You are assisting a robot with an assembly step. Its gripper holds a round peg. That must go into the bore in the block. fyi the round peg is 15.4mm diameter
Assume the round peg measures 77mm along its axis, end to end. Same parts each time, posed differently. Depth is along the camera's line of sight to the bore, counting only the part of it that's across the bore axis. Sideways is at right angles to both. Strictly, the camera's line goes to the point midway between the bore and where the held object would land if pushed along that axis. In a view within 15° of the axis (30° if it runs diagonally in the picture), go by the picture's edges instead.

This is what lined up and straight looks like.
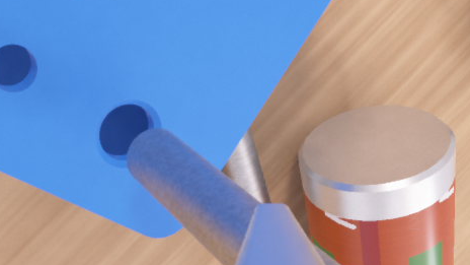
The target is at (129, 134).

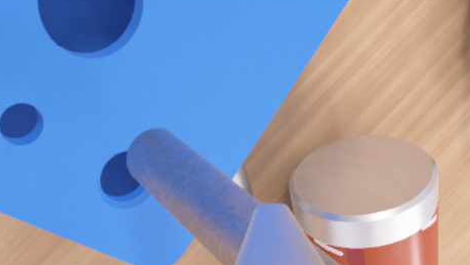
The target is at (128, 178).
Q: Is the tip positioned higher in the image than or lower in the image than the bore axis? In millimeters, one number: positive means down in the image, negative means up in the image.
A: -9.5
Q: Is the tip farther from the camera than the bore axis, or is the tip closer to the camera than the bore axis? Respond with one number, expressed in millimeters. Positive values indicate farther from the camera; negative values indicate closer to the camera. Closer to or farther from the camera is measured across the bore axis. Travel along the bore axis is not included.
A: -13.9
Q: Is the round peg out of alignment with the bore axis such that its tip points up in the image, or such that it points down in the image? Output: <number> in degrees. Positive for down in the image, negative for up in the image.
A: 0
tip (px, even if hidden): (150, 153)
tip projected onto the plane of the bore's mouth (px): (120, 126)
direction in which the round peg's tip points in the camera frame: [-0.51, -0.48, 0.71]
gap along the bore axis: 20.9 mm

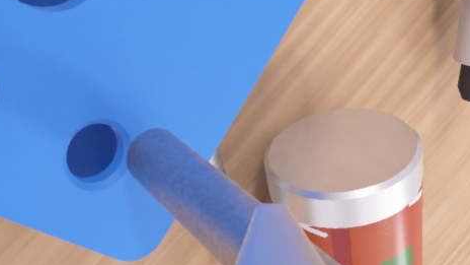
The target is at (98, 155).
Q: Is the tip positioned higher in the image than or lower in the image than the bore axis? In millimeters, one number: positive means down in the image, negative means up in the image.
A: -8.6
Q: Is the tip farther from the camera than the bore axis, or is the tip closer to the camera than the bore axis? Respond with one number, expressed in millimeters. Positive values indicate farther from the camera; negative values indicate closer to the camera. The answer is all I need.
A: 7.9
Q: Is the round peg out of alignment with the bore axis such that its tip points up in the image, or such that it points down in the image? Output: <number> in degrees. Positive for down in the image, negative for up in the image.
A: -4
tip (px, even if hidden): (150, 153)
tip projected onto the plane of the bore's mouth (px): (137, 144)
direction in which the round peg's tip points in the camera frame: [-0.51, -0.48, 0.71]
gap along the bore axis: 6.9 mm

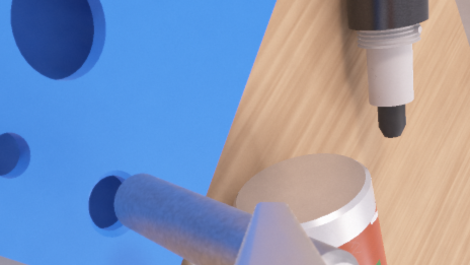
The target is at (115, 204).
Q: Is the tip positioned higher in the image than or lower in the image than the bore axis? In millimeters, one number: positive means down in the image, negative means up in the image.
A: -2.5
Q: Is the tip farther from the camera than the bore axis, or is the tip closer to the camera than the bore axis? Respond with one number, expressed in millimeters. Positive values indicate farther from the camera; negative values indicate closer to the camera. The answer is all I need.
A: -7.0
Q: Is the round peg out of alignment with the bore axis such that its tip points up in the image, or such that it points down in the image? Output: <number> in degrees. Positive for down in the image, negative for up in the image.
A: -6
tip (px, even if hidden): (137, 200)
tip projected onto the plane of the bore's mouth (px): (98, 191)
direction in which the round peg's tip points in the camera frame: [-0.58, -0.28, 0.76]
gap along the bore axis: 17.6 mm
